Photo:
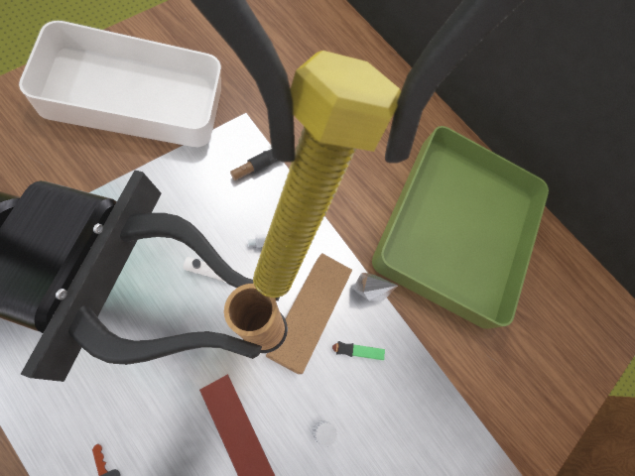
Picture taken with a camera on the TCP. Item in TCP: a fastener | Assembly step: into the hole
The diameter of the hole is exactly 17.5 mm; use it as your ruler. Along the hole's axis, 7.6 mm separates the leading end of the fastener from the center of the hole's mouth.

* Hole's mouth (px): [250, 309]
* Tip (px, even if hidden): [272, 281]
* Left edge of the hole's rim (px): [228, 309]
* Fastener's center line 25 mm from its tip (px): [288, 241]
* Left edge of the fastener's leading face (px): [254, 278]
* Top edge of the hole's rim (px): [251, 288]
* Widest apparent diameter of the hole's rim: 44 px
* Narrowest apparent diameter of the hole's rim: 42 px
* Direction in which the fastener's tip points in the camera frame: [-0.31, 0.64, 0.71]
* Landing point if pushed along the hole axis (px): [273, 286]
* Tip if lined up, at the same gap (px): [247, 305]

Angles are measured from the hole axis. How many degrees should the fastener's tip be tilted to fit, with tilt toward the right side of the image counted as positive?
16.7°

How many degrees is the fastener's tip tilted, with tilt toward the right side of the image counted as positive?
-16.7°

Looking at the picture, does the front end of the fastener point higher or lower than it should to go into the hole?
lower

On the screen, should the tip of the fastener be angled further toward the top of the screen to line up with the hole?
Yes

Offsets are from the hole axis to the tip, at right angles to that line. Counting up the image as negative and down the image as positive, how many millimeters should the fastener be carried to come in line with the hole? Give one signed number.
+9.5 mm

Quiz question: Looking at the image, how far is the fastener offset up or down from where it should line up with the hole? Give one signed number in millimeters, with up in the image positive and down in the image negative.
+9.5 mm
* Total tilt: 26.7 degrees
